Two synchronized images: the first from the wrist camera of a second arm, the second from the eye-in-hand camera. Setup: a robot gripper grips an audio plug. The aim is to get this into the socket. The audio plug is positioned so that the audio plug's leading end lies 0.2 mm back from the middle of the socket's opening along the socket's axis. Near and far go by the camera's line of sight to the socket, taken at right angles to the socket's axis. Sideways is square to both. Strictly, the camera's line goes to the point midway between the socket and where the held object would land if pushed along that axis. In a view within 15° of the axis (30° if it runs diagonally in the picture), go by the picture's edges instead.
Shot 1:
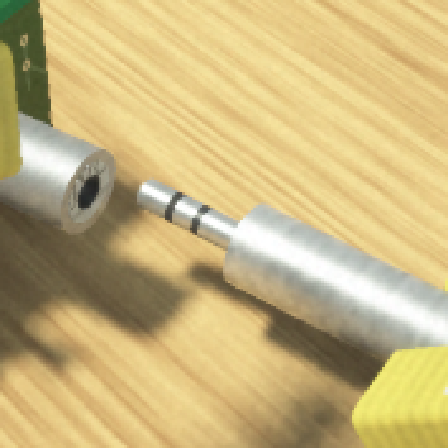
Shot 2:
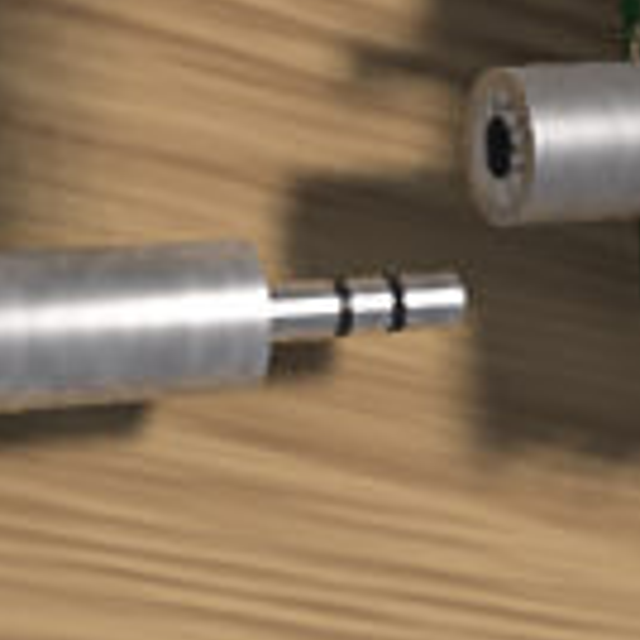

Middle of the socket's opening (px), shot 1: (88, 192)
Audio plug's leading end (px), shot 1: (142, 191)
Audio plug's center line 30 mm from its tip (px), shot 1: (374, 306)
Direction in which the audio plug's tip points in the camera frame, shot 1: [-0.85, -0.34, 0.40]
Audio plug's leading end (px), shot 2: (459, 299)
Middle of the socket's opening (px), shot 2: (498, 147)
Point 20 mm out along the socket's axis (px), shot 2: (182, 166)
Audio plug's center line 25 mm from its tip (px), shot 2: (68, 326)
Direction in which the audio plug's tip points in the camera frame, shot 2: [0.94, -0.07, 0.33]
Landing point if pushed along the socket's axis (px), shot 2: (462, 299)
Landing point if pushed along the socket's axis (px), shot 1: (141, 190)
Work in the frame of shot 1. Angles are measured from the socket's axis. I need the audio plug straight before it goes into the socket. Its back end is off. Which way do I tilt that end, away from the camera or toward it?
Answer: Toward the camera.
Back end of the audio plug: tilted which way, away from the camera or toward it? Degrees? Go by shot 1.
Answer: Away from the camera, 2°
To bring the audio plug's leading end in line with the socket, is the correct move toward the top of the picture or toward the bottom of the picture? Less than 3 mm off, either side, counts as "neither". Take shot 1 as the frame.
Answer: neither
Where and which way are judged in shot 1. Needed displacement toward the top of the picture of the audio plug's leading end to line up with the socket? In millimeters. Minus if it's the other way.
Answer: -2.4
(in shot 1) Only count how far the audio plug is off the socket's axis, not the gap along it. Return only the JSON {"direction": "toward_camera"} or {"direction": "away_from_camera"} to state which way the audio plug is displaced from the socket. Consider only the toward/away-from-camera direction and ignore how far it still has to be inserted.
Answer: {"direction": "away_from_camera"}
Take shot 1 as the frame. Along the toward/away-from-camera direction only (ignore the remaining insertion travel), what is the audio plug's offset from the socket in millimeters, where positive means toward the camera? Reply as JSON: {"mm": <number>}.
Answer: {"mm": -10.9}
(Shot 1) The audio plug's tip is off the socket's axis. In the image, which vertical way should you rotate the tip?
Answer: Down
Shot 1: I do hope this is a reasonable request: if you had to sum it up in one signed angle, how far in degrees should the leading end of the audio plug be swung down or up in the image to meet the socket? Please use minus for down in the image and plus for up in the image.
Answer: -2°
